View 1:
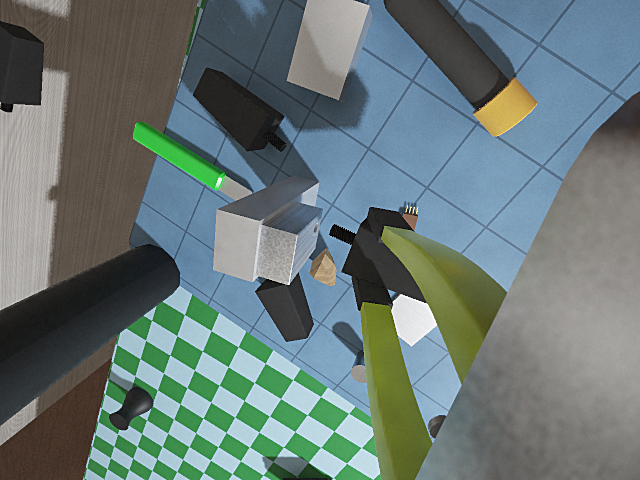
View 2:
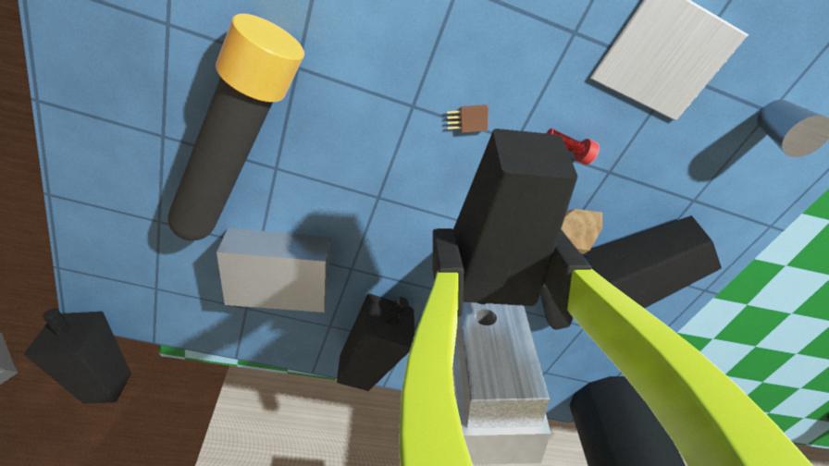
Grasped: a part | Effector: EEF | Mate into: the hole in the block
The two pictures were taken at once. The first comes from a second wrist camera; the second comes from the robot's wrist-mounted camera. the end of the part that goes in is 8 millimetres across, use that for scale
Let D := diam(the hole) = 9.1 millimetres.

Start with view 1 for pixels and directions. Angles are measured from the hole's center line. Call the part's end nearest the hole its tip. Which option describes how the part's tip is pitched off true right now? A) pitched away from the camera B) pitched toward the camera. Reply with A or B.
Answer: A
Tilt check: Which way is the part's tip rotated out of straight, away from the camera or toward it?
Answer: The tip is rotated 4° away from the camera.
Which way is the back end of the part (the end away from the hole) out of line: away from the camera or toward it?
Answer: Toward it
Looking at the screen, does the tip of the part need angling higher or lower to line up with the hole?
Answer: Lower
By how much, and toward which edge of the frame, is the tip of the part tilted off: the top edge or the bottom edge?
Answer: 9° toward the top edge
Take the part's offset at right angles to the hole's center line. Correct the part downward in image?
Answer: Yes
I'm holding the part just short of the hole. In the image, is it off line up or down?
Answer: up
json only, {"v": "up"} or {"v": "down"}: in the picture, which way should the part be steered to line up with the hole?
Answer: {"v": "down"}
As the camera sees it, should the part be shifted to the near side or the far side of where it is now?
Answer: the near side
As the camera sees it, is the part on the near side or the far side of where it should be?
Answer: the far side
